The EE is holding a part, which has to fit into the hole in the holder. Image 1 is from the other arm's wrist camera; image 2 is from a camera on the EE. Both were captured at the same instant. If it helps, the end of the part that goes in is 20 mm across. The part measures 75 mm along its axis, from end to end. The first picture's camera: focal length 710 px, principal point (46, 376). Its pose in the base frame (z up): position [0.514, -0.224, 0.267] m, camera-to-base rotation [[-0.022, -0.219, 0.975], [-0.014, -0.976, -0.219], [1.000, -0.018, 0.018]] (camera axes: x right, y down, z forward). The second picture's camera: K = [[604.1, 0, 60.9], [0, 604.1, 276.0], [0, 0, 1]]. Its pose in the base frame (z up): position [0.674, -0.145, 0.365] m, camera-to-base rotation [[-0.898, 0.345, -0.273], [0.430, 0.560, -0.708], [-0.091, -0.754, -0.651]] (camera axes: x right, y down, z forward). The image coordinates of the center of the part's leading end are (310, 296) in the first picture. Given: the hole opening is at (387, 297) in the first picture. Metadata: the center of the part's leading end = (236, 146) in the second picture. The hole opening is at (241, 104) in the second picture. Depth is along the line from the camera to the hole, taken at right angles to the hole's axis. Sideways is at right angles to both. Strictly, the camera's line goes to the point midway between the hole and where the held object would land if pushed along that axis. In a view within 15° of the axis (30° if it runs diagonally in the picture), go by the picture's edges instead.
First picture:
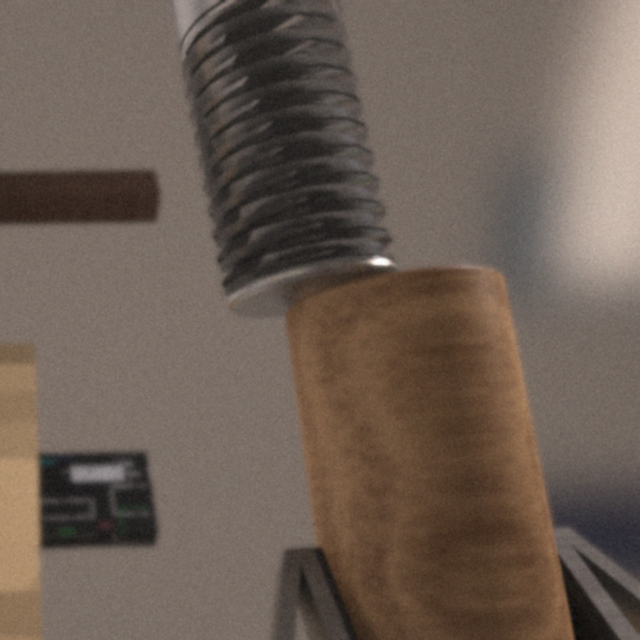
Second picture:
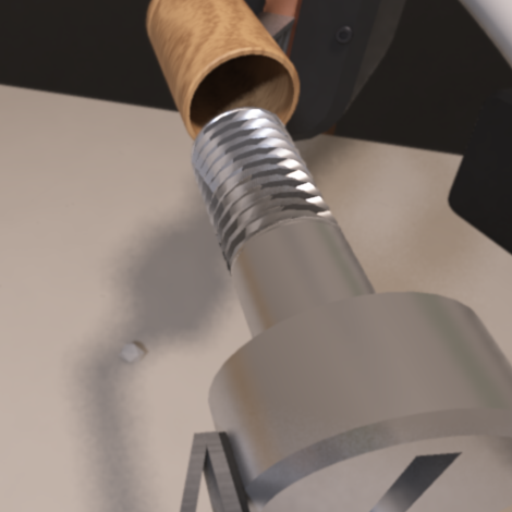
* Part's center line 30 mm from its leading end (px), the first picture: (263, 65)
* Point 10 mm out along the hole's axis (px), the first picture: (374, 216)
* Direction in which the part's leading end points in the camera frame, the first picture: [0.13, 0.98, -0.17]
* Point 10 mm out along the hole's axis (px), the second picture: (255, 130)
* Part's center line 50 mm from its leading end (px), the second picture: (322, 337)
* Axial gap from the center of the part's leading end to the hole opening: 1 mm
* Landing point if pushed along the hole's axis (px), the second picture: (235, 144)
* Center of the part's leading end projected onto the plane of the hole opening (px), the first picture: (311, 303)
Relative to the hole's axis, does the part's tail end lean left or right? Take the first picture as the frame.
Left
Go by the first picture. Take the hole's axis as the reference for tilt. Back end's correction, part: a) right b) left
a
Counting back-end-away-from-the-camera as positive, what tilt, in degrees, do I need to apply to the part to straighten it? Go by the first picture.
2 degrees
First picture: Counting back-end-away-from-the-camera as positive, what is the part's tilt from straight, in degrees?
-2 degrees
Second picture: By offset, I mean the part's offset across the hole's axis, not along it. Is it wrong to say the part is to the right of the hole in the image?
Yes
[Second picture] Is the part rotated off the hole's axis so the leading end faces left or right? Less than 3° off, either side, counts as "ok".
ok
